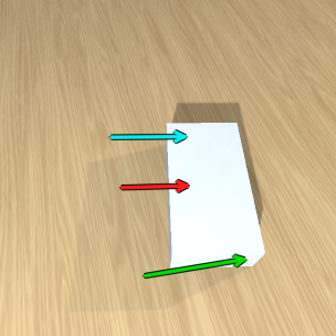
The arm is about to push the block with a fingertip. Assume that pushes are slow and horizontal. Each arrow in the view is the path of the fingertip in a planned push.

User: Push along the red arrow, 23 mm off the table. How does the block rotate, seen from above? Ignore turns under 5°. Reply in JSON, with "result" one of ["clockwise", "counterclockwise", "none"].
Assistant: {"result": "none"}
